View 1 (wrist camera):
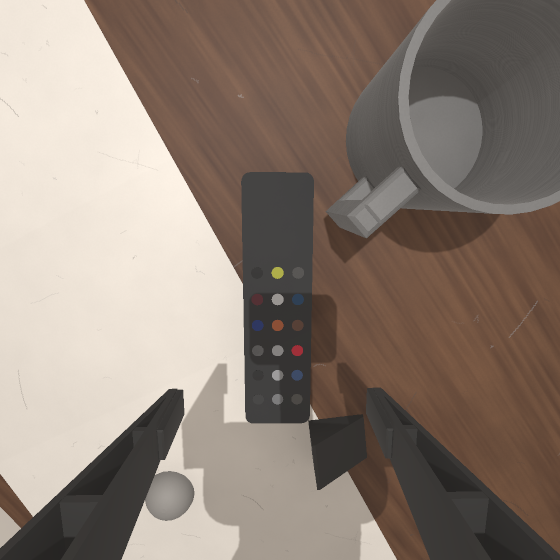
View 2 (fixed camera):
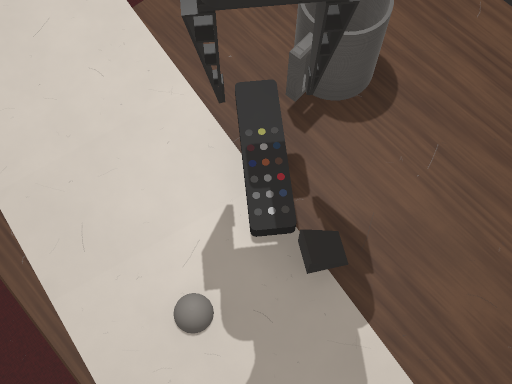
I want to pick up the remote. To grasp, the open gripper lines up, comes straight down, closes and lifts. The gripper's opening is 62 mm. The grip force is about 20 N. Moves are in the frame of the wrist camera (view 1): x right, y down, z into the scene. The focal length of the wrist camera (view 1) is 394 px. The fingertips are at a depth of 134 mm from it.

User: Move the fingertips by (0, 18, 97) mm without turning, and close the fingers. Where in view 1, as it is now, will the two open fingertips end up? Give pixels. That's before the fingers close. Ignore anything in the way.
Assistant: (225, 381) and (330, 381)

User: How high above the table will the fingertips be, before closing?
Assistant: 27 mm

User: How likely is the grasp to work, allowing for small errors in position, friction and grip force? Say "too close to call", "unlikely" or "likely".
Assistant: unlikely

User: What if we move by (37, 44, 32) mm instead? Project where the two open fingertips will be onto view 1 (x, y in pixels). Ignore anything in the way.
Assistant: (289, 481) and (435, 480)

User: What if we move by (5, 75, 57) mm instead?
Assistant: (223, 520) and (351, 519)

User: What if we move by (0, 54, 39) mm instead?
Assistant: (205, 495) and (346, 494)

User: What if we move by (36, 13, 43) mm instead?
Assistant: (287, 400) and (425, 399)
